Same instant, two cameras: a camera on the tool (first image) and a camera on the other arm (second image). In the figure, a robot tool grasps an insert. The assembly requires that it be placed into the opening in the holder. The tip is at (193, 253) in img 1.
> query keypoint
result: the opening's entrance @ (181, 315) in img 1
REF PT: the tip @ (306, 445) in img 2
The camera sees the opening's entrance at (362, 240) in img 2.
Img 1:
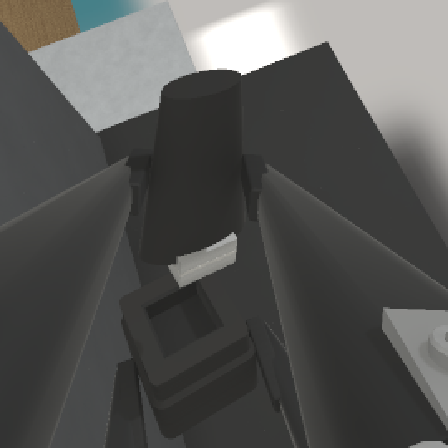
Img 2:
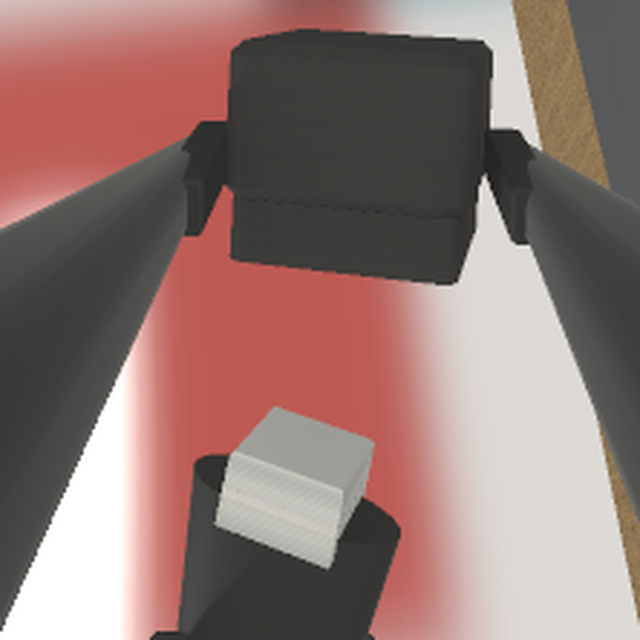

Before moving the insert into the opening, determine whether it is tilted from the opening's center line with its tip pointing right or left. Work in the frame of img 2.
right
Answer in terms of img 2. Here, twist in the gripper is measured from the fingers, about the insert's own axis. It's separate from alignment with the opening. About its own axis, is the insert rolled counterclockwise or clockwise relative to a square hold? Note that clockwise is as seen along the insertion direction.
counterclockwise
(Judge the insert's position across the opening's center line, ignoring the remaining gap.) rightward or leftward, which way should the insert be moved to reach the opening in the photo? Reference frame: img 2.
rightward
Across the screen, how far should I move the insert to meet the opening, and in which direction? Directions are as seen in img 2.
7.5 mm to the right
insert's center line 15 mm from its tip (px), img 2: (286, 538)
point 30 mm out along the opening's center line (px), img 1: (169, 258)
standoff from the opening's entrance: 32.4 mm
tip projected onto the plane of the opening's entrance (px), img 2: (316, 242)
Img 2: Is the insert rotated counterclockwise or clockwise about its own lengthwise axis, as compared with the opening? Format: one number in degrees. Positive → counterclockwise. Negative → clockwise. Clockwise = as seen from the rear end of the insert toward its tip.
3
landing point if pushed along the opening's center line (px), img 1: (204, 315)
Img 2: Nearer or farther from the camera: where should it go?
farther
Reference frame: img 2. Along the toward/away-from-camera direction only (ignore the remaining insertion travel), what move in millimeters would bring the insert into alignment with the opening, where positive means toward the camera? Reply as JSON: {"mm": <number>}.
{"mm": -2.5}
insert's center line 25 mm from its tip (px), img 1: (196, 194)
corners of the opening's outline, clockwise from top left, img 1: (144, 305), (195, 279), (220, 324), (166, 355)
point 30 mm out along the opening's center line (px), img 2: (353, 424)
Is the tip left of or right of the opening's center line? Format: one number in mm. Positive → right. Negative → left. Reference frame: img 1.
7.6
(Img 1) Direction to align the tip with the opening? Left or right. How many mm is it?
7.6 mm left
